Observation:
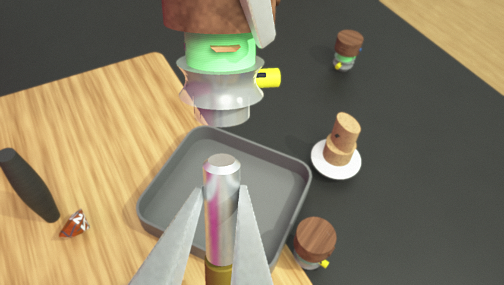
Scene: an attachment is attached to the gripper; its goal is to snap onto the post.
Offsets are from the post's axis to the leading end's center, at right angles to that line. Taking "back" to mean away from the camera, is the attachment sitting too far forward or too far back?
too far forward
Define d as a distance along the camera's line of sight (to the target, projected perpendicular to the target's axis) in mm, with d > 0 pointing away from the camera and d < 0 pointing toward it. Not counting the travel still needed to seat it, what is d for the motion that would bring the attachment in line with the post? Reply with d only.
2.6
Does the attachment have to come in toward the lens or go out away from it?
out
